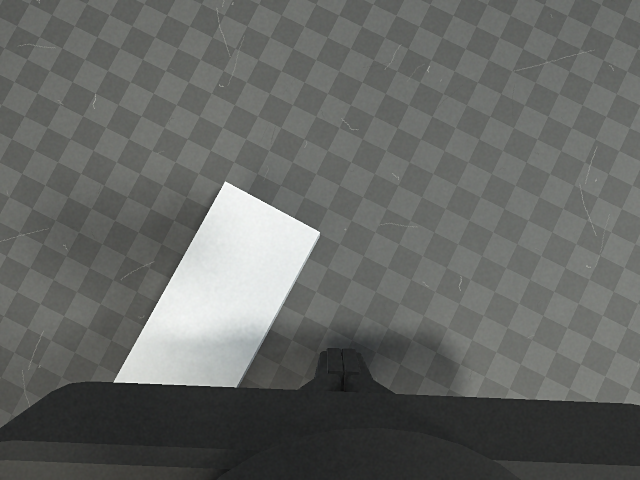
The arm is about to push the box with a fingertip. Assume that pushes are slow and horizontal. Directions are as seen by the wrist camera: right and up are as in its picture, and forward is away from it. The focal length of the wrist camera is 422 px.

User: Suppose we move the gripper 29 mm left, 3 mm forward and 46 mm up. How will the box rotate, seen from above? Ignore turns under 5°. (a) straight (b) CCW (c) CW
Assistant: b

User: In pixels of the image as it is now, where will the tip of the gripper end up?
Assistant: (265, 260)

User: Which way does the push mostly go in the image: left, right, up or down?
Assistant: up
